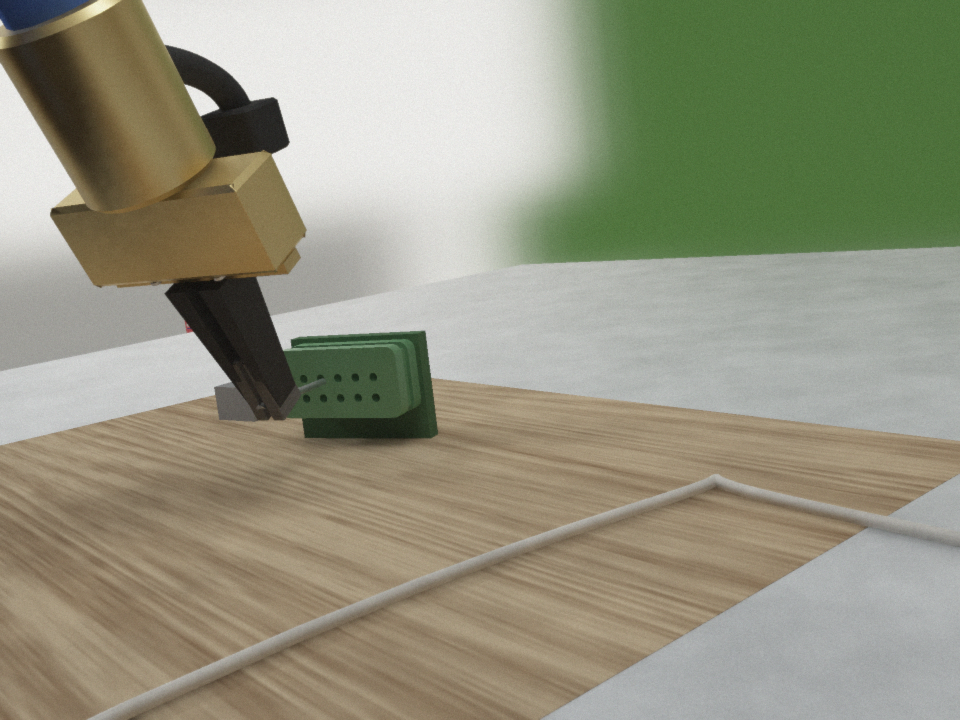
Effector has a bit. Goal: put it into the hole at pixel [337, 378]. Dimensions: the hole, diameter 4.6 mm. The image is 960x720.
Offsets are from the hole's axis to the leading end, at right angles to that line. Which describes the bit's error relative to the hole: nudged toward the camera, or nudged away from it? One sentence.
It's nudged away from the camera.
